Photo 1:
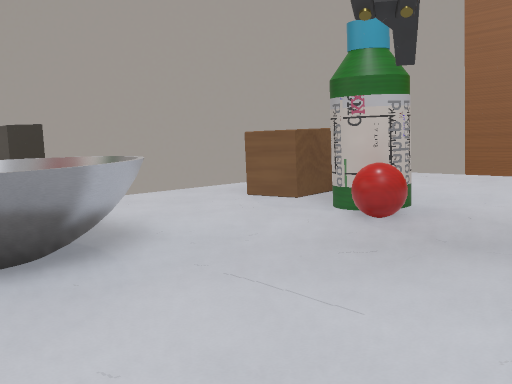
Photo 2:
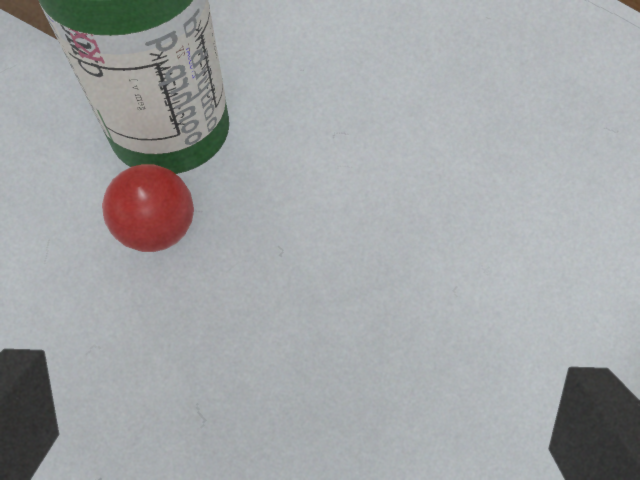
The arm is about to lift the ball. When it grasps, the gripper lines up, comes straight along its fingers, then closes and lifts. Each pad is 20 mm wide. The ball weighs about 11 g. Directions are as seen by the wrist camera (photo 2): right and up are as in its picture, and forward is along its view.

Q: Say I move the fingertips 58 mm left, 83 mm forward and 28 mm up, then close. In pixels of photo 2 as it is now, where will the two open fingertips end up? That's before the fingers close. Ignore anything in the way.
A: (2, 242) and (283, 252)

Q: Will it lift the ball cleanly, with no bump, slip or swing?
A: No.
